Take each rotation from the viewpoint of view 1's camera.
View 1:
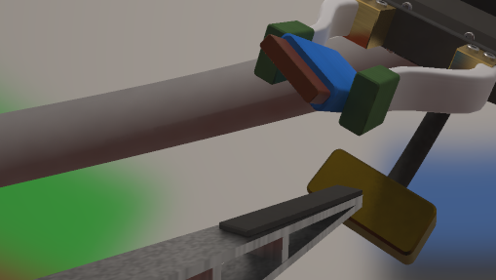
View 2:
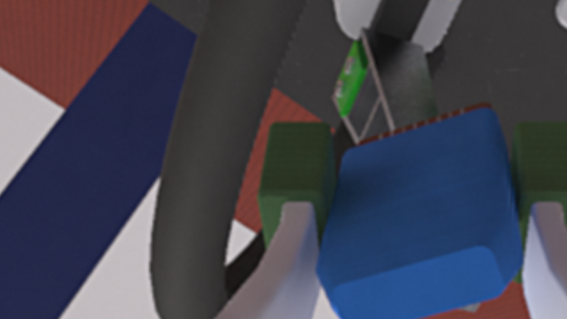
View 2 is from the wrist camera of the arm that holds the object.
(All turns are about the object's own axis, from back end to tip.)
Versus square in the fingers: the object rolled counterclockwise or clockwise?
clockwise
